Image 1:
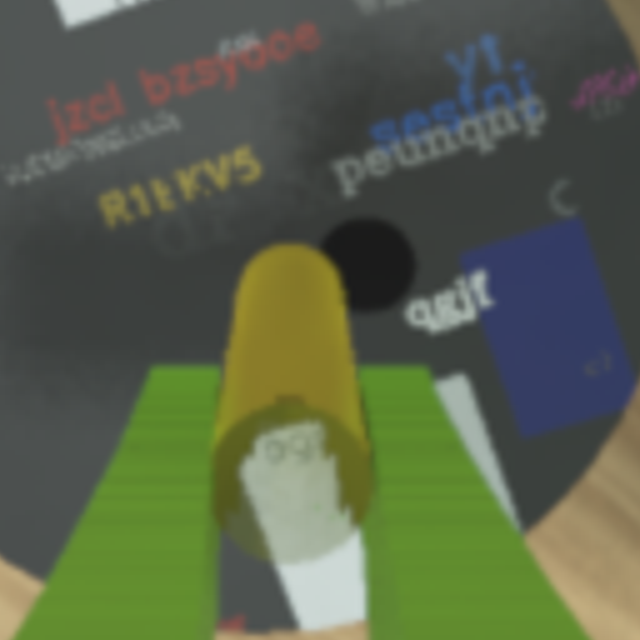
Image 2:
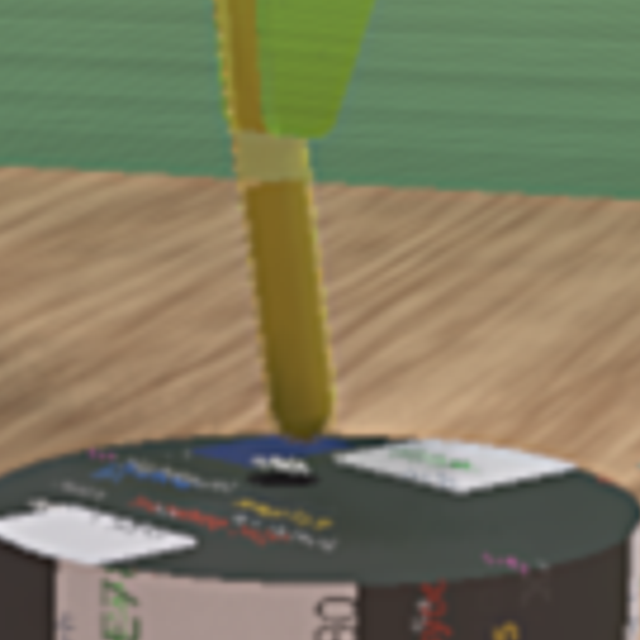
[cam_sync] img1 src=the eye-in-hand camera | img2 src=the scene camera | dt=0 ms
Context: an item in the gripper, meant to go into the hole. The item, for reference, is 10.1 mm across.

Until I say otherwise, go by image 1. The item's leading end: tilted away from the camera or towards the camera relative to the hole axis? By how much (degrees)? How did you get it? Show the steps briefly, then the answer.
Leading end at (290, 285)
50 mm back along its center line: (289, 416)
If it were straight, that would be at (236, 500)
The difference has a component of 89.5 px towards the camera
At about 13.01 px/mm, that's 89.5 / 13.01 = 6.9 mm
Its tail end leans asin(6.9 / 50) = 8° that way, so its leading end points away from the camera
Answer: Away, 8 deg
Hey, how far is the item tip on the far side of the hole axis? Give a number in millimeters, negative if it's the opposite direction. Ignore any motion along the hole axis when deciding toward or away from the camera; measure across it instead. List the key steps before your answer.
Image 1: leading end at (290, 285), hole at (365, 265)
Image 2: leading end at (306, 443), hole at (282, 479)
Let g be the gap along the axis, d the offset away from image 1's camera, and s the offset to the right in image 1
s ≈ -7.4 mm
In image 1 it looks 2.8 mm out along the axis: 0.3 g + 0.95 d + 0.07 s = 2.8
In image 2 it looks 5.1 mm out along the axis: 0.98 g + 0.05 d + 0.22 s = 5.1
Solving: g = 6.8 mm, d = 1.3 mm
Answer: +1.3
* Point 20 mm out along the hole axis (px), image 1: (359, 328)
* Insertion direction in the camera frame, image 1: [0.09, -0.22, 0.97]
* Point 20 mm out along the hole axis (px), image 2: (286, 341)
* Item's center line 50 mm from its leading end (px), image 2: (262, 90)
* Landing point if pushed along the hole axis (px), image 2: (304, 490)
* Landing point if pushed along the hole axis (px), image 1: (295, 266)
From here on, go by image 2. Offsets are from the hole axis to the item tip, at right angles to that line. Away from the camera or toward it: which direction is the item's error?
Toward the camera.
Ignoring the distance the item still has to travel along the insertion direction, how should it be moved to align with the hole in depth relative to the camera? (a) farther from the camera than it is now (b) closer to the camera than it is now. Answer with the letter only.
a
